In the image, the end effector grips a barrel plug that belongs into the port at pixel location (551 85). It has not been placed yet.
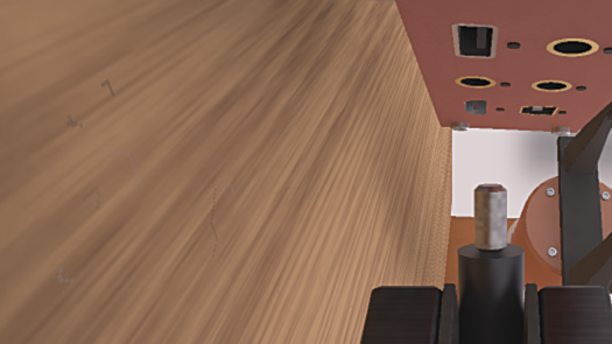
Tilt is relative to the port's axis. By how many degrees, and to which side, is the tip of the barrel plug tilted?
2° to the left

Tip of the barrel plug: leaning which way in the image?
Left

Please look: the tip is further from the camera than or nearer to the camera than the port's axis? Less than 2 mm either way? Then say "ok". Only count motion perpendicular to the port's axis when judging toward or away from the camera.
nearer

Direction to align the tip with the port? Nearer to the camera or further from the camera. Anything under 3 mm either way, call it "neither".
further

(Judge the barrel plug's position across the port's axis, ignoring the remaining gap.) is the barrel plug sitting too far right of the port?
no

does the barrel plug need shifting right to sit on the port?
yes

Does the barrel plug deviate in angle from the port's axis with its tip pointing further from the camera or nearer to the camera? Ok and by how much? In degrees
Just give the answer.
nearer, 12 deg

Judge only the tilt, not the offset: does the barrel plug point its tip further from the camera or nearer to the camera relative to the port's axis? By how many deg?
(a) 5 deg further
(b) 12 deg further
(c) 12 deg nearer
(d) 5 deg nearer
c
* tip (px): x=490, y=185
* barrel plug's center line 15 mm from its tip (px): x=490, y=272
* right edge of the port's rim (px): x=566, y=86
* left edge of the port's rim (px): x=536, y=85
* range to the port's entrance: 10.2 cm
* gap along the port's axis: 20.6 mm
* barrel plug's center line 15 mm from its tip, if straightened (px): x=486, y=276
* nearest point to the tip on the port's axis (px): x=547, y=192
